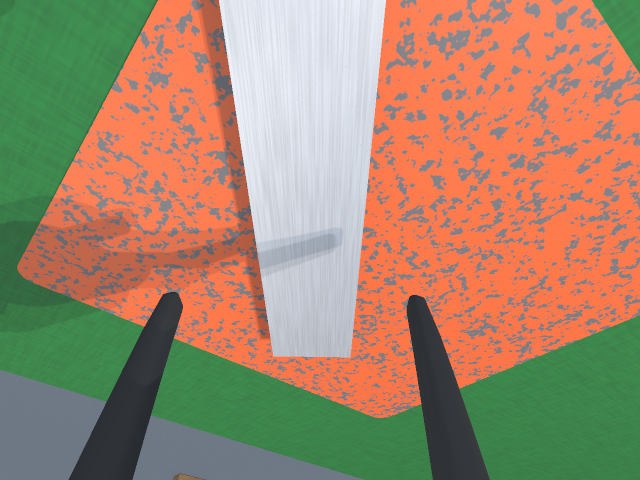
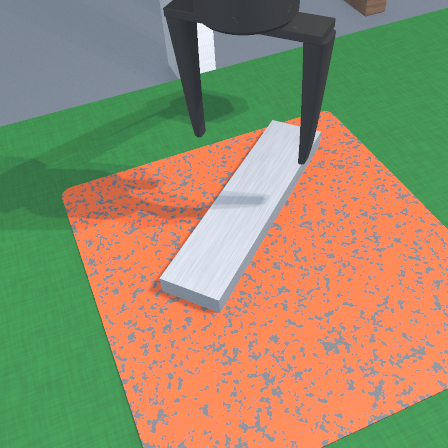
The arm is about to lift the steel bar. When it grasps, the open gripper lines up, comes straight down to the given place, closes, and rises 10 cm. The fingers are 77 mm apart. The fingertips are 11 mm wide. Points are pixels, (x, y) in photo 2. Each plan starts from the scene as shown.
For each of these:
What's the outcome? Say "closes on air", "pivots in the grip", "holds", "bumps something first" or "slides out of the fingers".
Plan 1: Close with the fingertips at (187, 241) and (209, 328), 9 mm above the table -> bumps something first
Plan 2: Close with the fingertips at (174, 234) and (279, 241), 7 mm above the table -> pivots in the grip
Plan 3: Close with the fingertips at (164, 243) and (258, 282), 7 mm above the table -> pivots in the grip
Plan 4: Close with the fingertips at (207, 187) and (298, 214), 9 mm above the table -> holds
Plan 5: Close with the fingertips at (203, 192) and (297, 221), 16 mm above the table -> closes on air
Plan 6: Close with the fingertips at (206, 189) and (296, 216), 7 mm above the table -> holds
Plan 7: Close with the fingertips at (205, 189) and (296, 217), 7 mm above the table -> holds
